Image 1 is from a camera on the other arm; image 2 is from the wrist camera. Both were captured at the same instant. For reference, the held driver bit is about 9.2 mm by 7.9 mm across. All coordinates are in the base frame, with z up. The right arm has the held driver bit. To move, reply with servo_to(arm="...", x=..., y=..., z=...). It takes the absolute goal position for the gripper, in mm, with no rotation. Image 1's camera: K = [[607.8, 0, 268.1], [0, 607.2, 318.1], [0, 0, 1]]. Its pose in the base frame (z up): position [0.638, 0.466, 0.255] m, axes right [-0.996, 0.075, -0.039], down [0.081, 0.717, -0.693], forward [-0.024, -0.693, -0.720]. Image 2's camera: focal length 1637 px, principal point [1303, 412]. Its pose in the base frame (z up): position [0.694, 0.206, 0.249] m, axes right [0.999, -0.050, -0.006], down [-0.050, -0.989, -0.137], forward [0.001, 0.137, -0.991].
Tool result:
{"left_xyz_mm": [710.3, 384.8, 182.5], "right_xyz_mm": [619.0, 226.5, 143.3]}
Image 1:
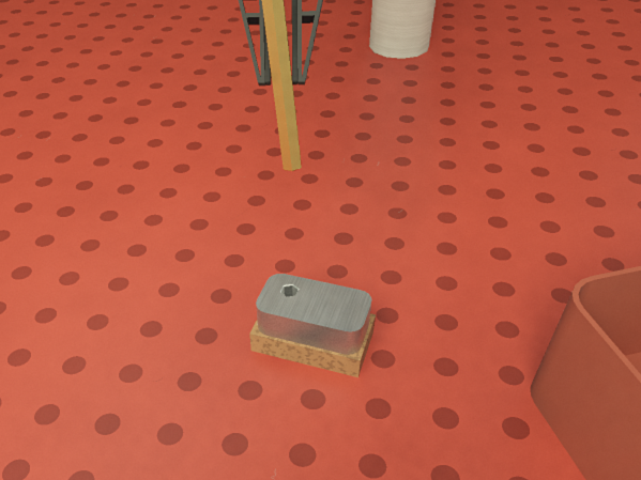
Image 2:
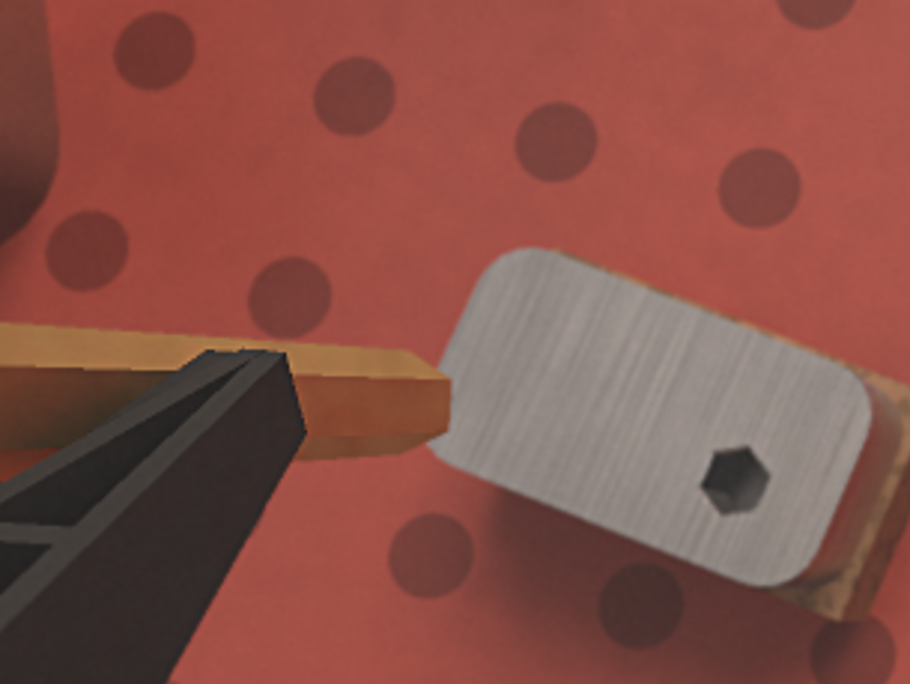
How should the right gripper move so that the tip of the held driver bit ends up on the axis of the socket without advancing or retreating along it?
servo_to(arm="right", x=621.4, y=226.6, z=143.3)
